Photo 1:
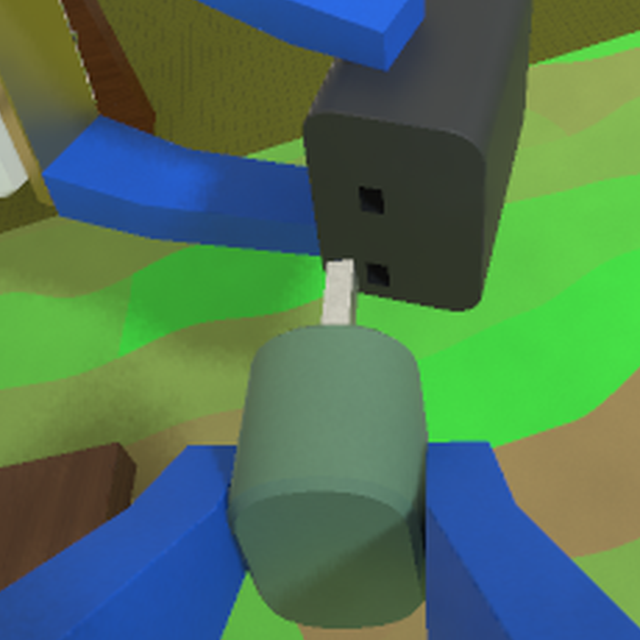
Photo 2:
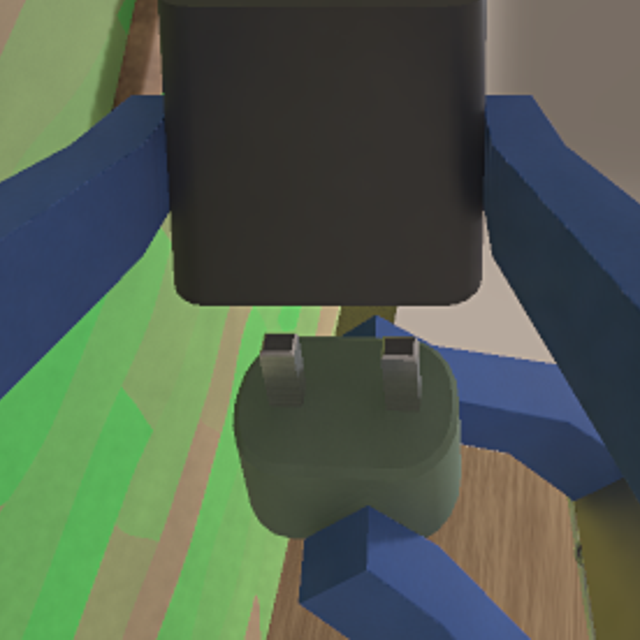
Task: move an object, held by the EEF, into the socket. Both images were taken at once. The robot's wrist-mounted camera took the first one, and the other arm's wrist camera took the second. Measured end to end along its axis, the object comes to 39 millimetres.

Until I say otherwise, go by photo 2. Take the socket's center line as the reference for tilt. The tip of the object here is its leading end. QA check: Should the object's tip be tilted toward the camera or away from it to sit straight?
The tip should be tilted 14° away from the camera.
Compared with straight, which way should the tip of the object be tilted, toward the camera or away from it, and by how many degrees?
Away from the camera, 14°
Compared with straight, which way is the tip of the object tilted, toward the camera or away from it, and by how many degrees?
Toward the camera, 14°
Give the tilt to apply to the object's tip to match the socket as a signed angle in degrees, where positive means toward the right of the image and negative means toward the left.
+5°
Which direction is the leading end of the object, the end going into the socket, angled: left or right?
left
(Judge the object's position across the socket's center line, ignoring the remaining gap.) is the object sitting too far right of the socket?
yes
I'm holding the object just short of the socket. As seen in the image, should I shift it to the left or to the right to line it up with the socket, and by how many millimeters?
To the left, 7.4 mm
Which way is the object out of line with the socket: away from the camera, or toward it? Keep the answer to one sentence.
It is out of line away from the camera.
